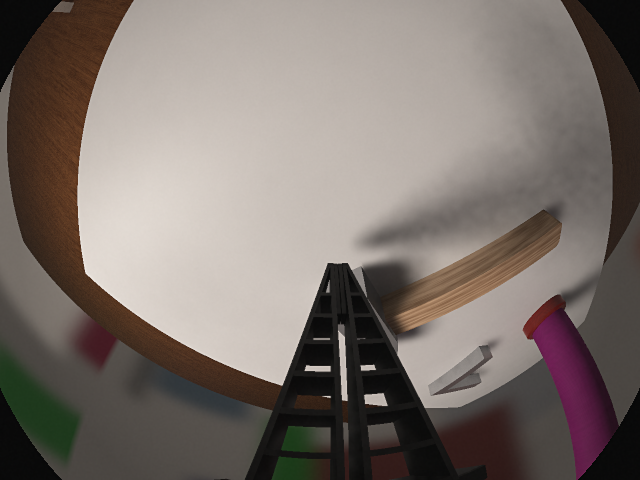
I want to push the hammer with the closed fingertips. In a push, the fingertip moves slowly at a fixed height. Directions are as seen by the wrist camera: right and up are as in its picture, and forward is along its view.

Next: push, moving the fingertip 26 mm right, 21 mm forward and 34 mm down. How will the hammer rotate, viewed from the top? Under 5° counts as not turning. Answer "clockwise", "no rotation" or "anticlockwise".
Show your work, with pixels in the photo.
The push goes from (337, 268) to (370, 310).
In the photo, it goes mostly down.
The center of mass is at (380, 320).
The push's line passes through the center of mass.
Pushing down, through the center of mass, slides it with almost no turn.
Answer: no rotation
